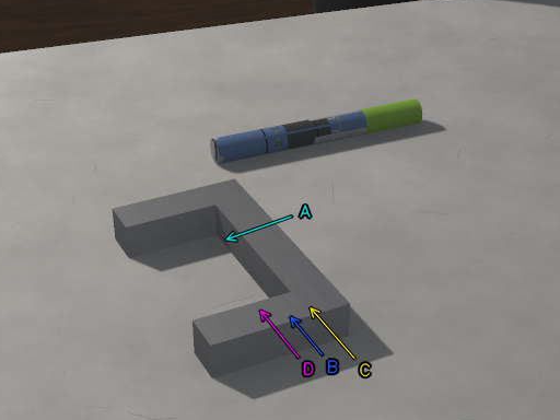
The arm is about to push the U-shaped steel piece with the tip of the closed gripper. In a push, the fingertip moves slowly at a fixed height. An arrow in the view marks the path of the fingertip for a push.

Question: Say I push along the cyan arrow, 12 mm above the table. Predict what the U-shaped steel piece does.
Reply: It slides, and turns counterclockwise by about 20° (seen from above).
